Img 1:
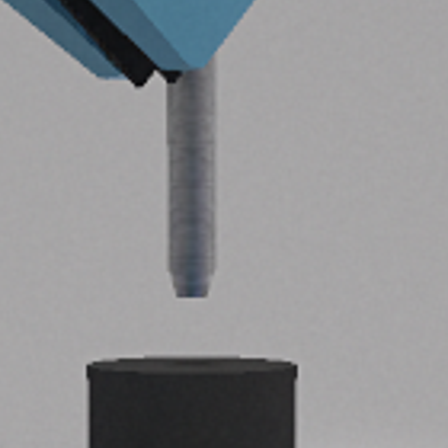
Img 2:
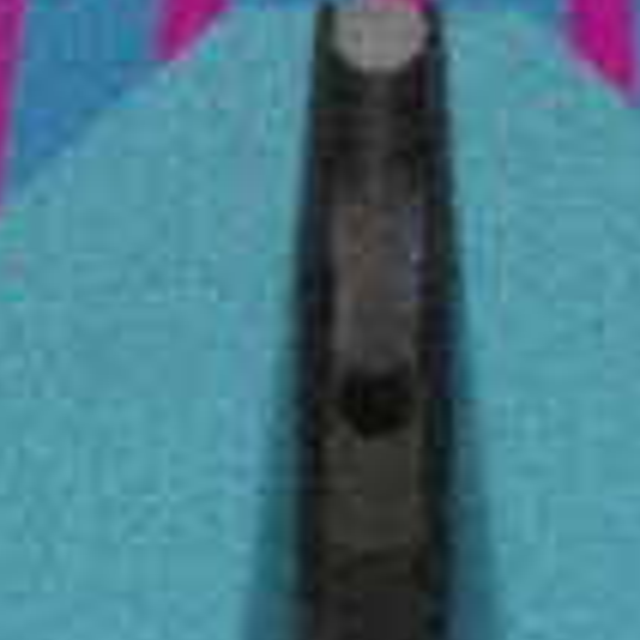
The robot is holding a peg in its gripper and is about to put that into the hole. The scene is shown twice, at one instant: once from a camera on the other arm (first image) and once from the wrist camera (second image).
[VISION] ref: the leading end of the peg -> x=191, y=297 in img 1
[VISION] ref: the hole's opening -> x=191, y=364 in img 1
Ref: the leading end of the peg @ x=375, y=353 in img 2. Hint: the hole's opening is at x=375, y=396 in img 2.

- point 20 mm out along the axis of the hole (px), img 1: x=191, y=126
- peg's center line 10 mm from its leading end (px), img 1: x=191, y=178
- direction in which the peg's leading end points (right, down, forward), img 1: [0.00, 0.98, 0.19]
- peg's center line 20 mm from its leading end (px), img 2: x=377, y=181
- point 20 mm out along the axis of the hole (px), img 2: x=377, y=234
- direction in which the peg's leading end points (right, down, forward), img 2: [0.01, 0.55, 0.84]
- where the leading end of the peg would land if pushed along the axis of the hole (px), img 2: x=375, y=396
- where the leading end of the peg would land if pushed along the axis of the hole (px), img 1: x=191, y=364
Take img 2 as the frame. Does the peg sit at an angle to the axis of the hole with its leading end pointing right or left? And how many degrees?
0°
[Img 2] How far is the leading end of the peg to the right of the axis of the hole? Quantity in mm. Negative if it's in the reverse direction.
0.0
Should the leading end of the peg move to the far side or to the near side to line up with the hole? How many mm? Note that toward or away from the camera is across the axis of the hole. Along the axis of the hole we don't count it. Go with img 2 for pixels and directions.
0.0 mm
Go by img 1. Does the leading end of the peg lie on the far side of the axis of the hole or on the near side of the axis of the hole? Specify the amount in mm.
0.0 mm
